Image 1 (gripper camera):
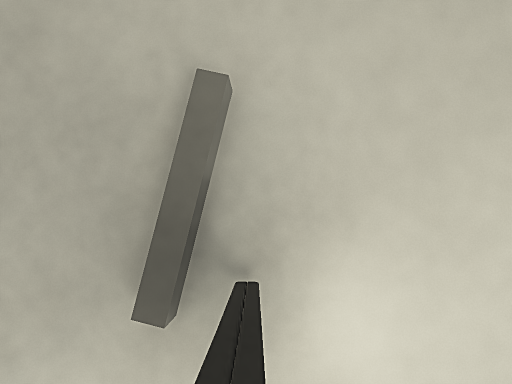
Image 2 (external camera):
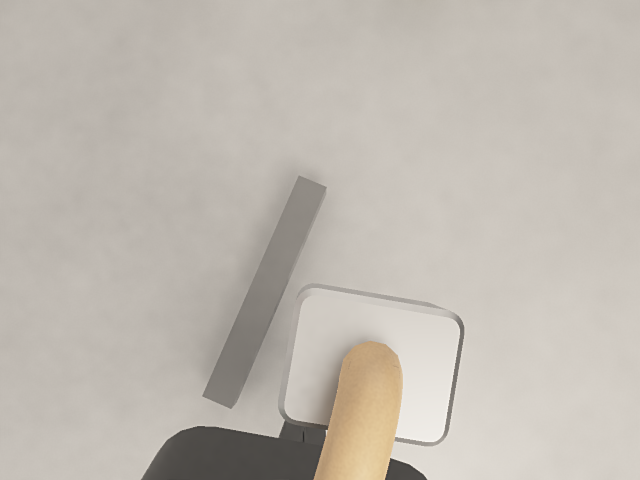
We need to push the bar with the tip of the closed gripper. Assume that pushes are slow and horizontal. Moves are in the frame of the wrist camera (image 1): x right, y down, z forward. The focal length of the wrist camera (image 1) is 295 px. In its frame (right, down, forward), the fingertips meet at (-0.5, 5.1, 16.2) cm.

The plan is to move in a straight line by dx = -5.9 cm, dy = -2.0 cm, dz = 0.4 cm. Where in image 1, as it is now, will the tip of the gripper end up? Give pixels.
(142, 246)

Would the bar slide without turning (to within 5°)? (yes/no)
no

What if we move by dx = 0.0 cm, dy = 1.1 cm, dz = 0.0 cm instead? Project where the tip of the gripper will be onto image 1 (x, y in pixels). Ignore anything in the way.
(247, 303)

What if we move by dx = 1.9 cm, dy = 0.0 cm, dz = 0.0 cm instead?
(281, 284)

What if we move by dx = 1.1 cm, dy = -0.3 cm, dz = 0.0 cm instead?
(266, 278)
